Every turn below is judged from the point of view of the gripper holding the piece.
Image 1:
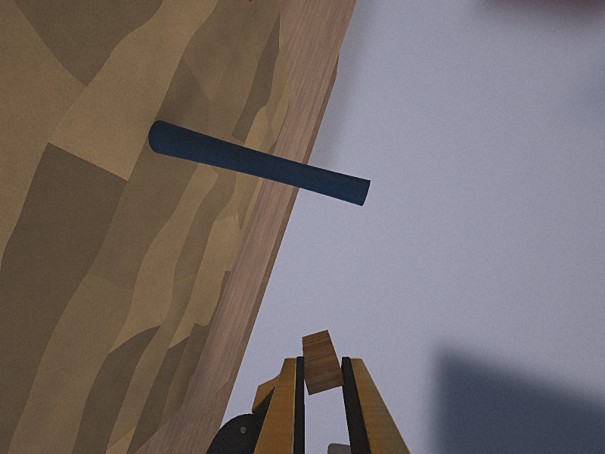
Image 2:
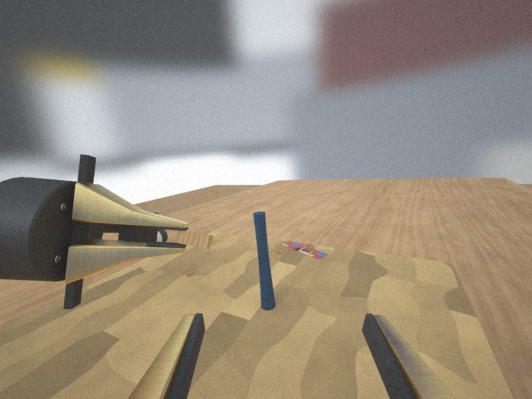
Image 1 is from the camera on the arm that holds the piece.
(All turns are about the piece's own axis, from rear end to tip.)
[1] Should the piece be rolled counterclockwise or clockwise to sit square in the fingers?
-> clockwise
